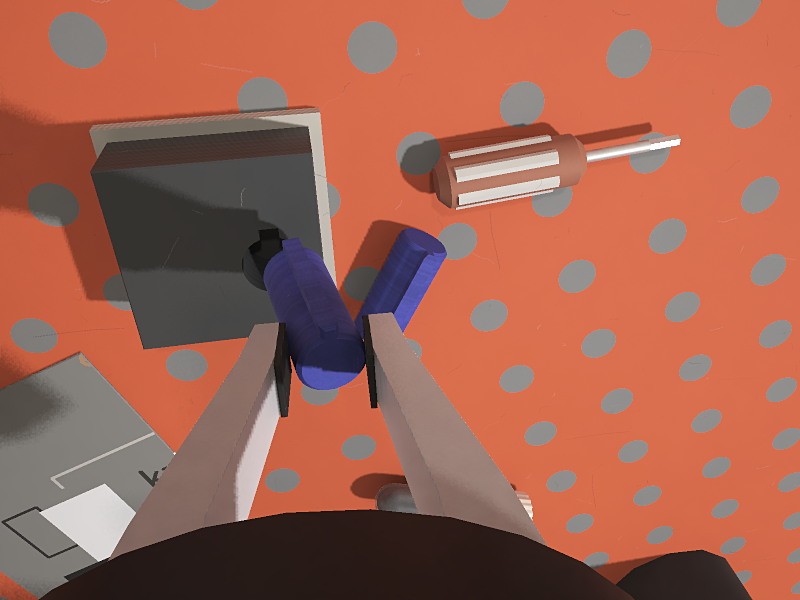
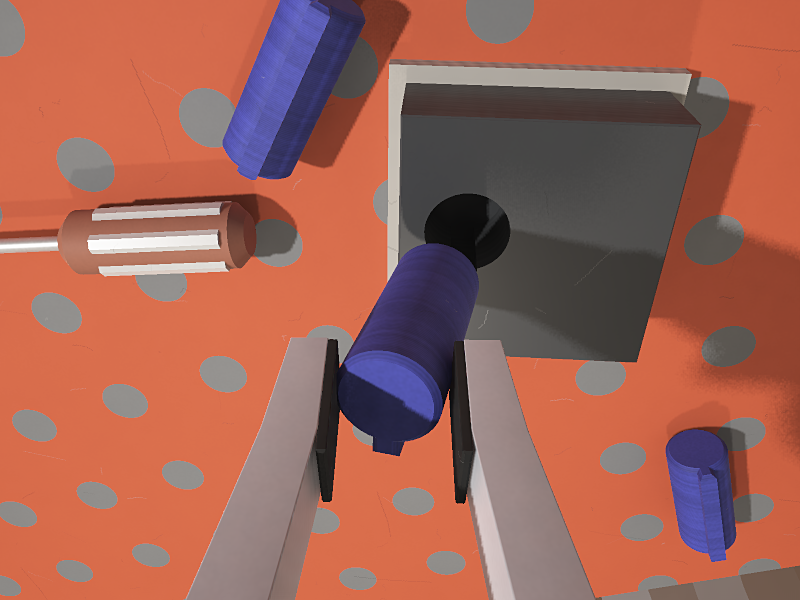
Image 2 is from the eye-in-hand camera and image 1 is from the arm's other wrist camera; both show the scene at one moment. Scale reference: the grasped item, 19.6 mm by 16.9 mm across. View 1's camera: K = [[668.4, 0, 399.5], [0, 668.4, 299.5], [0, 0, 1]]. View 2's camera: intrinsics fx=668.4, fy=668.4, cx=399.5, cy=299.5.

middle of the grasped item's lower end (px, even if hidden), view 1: (293, 271)
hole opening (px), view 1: (273, 265)
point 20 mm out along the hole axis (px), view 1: (274, 302)
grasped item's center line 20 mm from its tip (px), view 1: (312, 314)
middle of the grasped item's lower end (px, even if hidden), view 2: (437, 280)
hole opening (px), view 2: (467, 232)
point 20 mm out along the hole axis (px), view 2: (470, 283)
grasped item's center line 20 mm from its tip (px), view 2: (415, 332)
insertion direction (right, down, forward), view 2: [0.06, -0.55, 0.83]
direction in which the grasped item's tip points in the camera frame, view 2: [0.24, -0.48, 0.84]
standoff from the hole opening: 12 mm
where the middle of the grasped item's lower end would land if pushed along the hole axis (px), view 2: (437, 249)
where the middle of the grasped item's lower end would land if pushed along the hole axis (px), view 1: (292, 250)

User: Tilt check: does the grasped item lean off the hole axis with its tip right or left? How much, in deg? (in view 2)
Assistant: right, 10.5°

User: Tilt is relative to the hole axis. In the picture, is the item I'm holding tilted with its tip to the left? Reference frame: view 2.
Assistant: No

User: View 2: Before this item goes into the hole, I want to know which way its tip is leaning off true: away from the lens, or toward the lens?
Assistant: Away from the lens

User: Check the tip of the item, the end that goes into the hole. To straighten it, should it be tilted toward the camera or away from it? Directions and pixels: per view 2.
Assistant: Toward the camera

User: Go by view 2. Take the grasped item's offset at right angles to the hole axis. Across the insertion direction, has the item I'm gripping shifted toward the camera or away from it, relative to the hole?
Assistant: It has shifted away from the camera.

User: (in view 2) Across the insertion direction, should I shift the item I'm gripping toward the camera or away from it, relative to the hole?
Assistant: I should shift it toward the camera.

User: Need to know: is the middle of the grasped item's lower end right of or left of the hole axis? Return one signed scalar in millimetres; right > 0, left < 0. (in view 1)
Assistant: 5

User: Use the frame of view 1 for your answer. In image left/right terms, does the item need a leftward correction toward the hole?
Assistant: Yes
